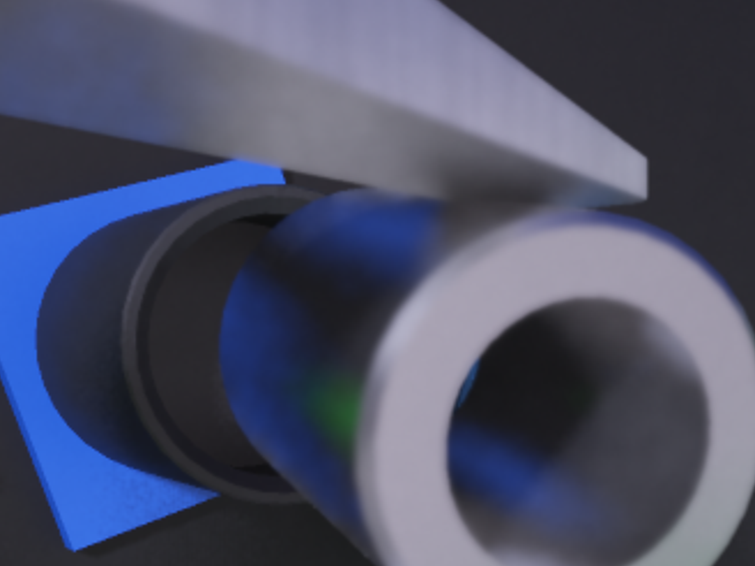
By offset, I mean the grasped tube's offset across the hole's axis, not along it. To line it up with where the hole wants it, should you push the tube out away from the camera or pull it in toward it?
Push out
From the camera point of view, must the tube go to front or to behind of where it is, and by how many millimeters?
To behind, 5.1 mm
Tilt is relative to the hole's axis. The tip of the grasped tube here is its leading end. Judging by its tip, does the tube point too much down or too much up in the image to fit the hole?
up
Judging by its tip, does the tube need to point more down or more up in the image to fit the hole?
down
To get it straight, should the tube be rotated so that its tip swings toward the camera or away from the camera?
Toward the camera
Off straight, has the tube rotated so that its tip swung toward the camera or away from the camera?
Away from the camera
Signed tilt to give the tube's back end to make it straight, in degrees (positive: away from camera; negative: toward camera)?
+7.9°
